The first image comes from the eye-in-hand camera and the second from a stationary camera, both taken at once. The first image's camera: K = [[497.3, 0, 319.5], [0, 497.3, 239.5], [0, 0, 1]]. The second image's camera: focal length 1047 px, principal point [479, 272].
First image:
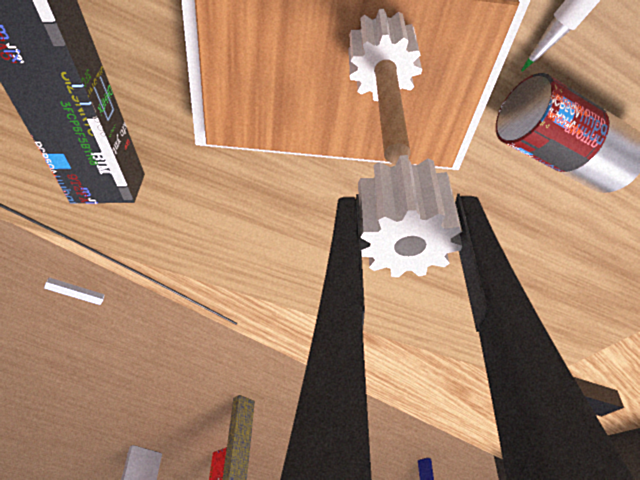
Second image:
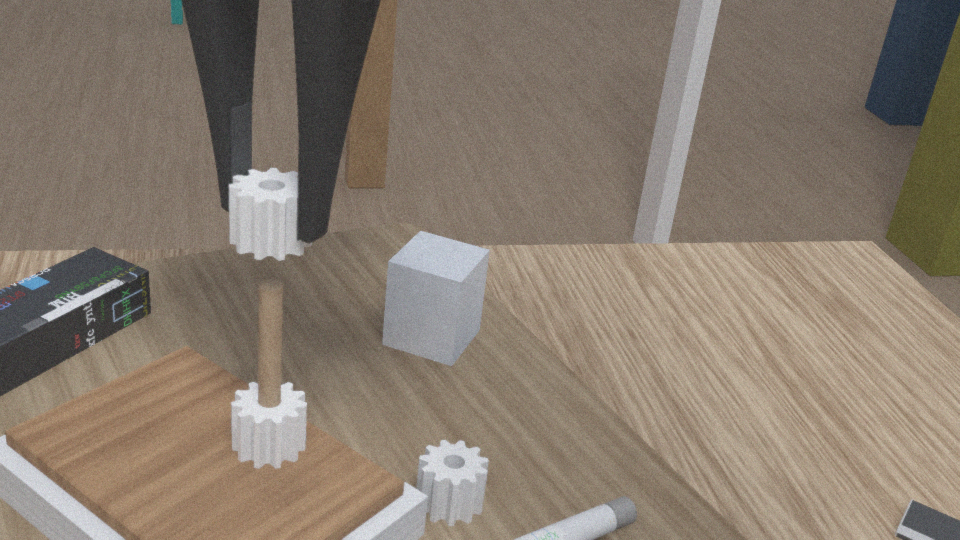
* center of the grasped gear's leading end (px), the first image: [402, 191]
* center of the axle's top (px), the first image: [397, 153]
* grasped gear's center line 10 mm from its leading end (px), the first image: [406, 218]
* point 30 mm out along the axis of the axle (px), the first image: [407, 230]
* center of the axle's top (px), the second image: [270, 285]
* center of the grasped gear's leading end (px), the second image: [271, 241]
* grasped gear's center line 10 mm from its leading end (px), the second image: [271, 212]
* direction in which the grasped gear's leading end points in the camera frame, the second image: [-0.11, 0.87, 0.49]
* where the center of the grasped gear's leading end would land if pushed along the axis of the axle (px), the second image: [270, 285]
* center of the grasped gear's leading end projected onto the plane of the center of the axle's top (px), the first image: [397, 153]
